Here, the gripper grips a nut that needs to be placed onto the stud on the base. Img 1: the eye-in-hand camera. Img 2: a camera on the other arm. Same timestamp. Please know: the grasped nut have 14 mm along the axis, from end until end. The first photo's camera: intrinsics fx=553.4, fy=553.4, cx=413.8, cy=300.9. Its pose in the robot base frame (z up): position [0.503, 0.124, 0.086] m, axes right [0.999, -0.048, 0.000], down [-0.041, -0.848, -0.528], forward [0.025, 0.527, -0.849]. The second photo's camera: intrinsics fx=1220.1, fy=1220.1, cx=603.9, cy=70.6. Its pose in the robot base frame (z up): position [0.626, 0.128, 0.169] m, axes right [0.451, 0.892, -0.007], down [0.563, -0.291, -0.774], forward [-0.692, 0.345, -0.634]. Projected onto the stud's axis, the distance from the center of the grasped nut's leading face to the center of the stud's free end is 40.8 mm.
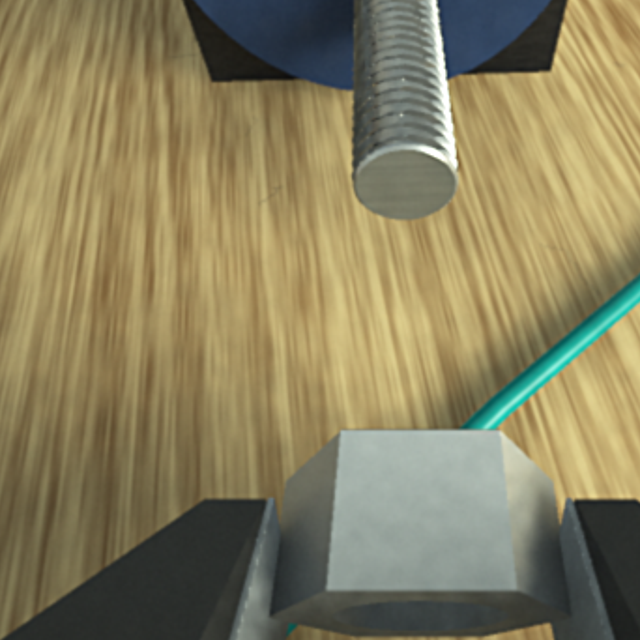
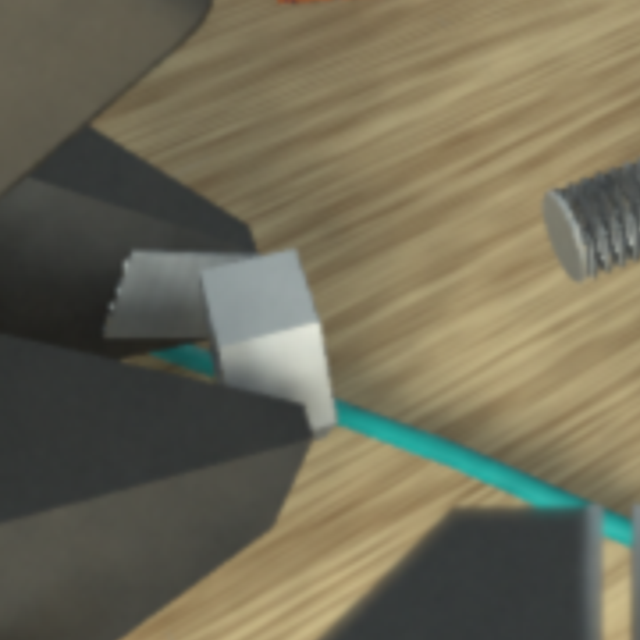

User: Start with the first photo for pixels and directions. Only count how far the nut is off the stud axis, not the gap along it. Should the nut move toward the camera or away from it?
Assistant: toward
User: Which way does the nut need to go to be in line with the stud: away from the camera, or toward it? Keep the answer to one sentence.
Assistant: It needs to go toward the camera.
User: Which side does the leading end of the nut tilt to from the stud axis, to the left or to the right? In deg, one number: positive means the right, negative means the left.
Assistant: 2.6
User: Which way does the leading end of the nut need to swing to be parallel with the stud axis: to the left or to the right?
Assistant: Left
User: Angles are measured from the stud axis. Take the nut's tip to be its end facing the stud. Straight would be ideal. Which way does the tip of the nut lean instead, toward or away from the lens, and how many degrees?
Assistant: Away from the lens, 6.4°
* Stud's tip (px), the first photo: (405, 187)
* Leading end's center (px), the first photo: (419, 478)
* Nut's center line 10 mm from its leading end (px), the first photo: (420, 576)
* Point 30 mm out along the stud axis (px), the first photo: (416, 377)
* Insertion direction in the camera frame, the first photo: [-0.05, -0.85, 0.53]
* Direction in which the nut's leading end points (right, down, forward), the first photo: [0.00, -0.79, 0.62]
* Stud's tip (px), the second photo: (561, 237)
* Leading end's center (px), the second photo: (312, 344)
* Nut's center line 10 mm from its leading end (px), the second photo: (243, 362)
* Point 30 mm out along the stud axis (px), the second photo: (379, 305)
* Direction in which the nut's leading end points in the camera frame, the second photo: [0.91, -0.18, 0.38]
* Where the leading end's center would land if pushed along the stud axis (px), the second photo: (561, 250)
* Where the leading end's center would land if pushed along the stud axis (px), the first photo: (405, 201)
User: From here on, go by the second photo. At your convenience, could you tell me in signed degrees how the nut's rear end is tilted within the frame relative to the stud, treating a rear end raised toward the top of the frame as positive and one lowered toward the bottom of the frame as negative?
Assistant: +6.2°
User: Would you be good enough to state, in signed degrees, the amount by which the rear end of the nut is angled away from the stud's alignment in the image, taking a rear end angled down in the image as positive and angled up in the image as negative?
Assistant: -6.2°
